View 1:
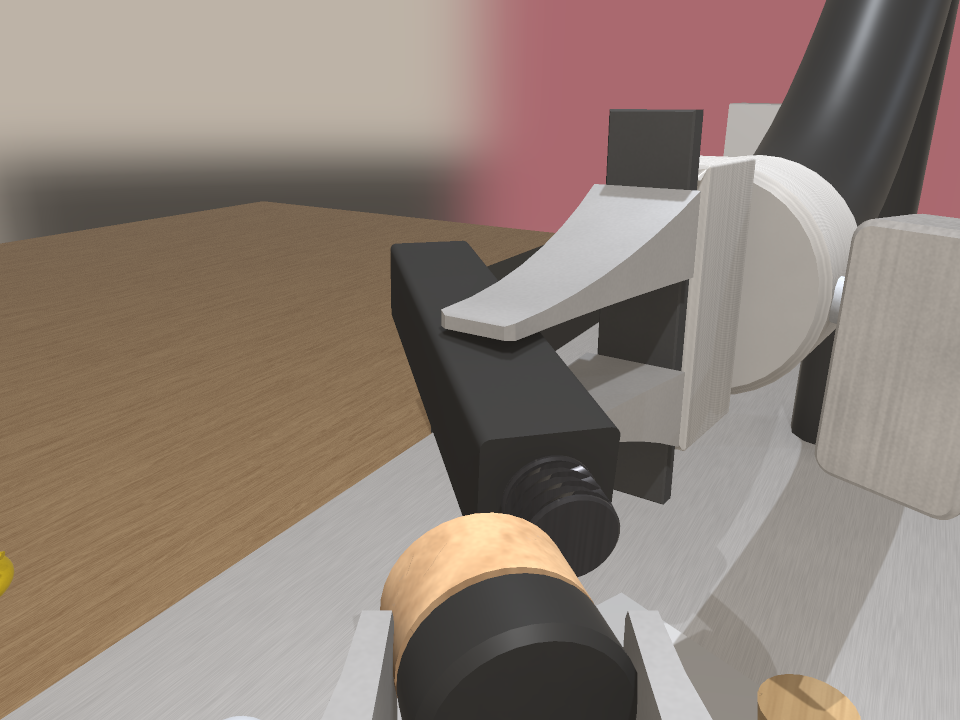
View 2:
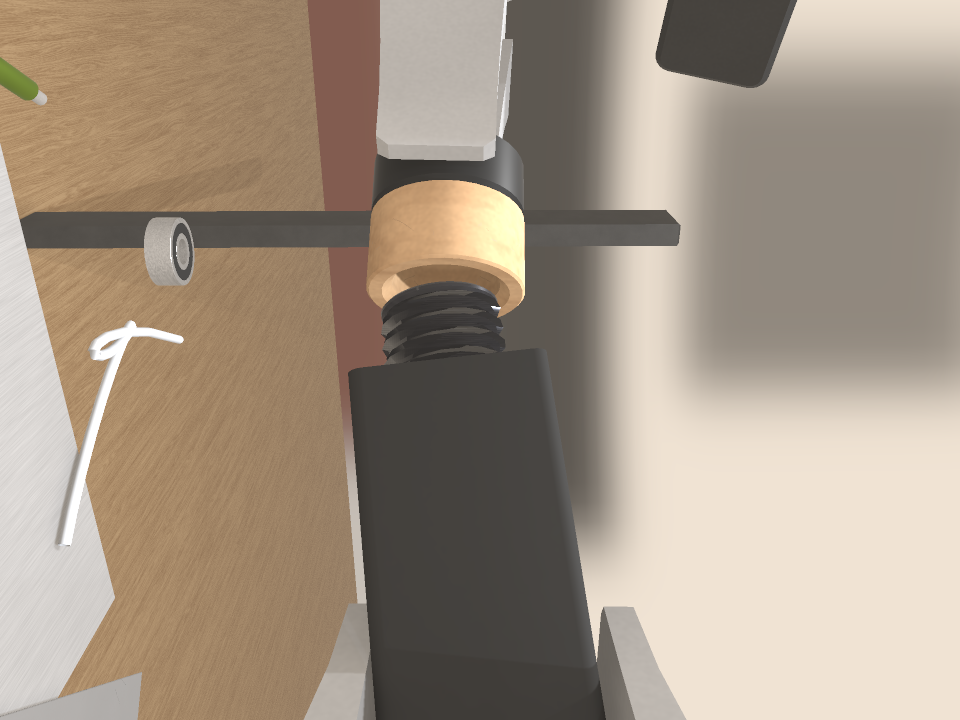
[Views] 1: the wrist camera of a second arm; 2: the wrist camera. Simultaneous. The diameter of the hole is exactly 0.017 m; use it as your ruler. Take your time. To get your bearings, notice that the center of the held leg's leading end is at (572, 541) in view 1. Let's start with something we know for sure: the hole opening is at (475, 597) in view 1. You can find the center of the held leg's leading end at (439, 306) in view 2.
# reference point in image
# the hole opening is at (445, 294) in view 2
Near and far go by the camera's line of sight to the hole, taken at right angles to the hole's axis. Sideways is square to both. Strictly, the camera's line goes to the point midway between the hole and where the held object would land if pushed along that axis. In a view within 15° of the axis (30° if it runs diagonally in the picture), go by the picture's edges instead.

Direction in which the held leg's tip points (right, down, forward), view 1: [0.24, 0.43, -0.87]
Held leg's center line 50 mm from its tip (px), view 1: (487, 385)
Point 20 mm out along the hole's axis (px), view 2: (442, 416)
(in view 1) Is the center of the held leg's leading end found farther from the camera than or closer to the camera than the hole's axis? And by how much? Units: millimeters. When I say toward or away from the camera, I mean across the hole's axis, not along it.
Farther, 8 mm
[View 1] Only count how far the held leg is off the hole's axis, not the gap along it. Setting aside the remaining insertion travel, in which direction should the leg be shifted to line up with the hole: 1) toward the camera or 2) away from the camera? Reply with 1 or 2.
1
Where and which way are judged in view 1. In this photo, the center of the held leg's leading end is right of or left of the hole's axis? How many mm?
Right, 15 mm
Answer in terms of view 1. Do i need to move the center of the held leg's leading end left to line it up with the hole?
Yes
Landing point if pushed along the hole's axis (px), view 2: (441, 239)
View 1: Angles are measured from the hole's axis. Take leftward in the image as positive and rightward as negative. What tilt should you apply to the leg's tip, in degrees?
-4°
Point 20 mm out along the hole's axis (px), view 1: (443, 521)
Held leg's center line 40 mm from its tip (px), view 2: (477, 625)
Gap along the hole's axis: 10 mm
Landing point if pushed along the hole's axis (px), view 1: (599, 580)
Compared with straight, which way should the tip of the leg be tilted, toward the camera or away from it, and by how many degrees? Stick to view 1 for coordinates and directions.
Toward the camera, 7°
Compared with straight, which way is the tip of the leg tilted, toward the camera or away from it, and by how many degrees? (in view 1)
Away from the camera, 7°
